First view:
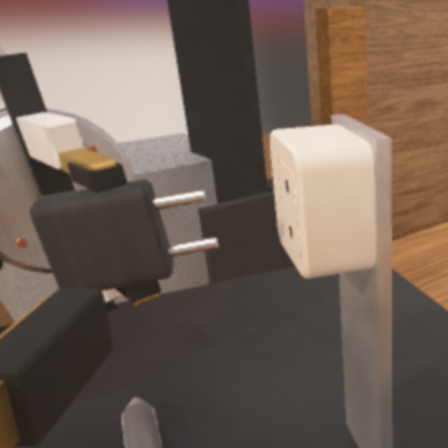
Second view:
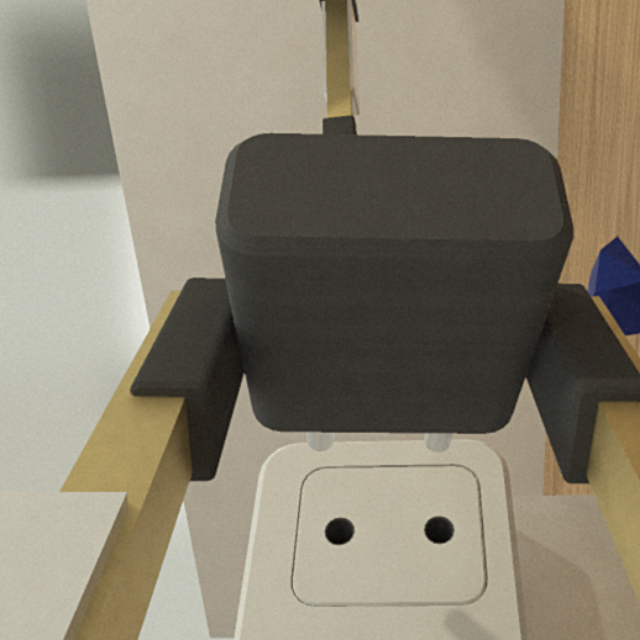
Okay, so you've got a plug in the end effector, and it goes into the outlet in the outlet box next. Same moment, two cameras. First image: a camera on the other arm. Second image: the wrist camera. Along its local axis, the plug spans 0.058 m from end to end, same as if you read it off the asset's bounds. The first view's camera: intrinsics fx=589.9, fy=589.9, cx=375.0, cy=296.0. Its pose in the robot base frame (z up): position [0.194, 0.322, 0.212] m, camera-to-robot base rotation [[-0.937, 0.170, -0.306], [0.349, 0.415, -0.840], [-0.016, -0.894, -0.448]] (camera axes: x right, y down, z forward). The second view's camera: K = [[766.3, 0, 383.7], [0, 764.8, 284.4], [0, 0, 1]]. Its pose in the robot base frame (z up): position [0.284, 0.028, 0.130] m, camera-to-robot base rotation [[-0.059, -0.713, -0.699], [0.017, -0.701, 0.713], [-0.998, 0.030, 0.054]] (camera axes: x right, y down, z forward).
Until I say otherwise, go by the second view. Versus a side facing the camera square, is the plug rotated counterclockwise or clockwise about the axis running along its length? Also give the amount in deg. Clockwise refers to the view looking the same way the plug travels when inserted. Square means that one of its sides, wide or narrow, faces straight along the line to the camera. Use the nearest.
4° counterclockwise
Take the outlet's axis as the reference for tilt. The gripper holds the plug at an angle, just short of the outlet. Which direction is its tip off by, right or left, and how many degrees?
Left, 5 degrees
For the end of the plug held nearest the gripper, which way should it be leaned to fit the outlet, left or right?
left
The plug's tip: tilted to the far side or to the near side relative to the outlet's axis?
Far side
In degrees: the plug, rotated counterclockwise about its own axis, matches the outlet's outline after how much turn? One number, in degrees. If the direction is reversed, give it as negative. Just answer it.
-1
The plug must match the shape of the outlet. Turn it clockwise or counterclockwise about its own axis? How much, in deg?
1° clockwise
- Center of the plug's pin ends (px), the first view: (211, 219)
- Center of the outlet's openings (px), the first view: (289, 209)
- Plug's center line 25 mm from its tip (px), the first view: (144, 231)
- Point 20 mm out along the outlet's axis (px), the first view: (238, 216)
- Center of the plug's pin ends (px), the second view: (379, 441)
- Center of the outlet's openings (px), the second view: (389, 530)
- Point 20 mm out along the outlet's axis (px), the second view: (382, 474)
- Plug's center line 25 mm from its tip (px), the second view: (384, 357)
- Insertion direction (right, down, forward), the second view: [0.06, 0.71, 0.70]
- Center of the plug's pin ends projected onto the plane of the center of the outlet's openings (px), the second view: (389, 530)
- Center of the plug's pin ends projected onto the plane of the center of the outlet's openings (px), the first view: (289, 209)
